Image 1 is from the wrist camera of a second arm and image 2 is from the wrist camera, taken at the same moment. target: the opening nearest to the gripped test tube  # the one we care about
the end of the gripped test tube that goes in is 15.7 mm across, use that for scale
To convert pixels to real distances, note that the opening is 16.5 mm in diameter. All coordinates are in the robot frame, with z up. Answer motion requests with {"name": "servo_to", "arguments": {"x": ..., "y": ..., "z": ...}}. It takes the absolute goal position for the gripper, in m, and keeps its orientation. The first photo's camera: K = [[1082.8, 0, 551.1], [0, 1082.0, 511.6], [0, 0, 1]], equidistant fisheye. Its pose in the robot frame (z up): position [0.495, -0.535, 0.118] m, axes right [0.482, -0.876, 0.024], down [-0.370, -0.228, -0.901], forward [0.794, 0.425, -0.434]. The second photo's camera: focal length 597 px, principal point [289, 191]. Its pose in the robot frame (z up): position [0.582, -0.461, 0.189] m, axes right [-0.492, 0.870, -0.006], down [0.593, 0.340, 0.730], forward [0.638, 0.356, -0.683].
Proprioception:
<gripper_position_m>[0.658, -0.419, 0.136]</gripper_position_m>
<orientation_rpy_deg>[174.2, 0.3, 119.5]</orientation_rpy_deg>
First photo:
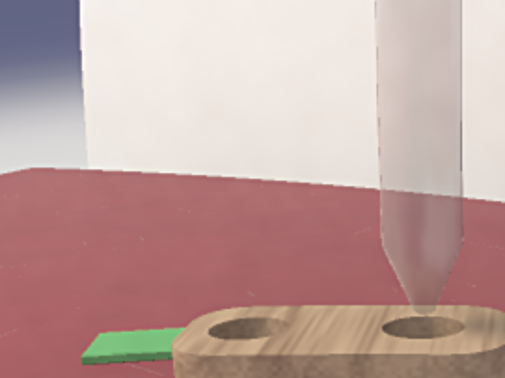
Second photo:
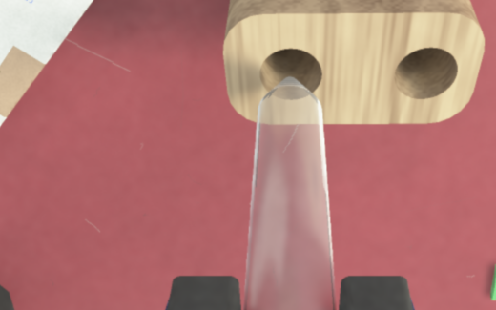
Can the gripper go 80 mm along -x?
{"name": "servo_to", "arguments": {"x": 0.578, "y": -0.419, "z": 0.136}}
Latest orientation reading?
[174.2, 0.3, 119.5]
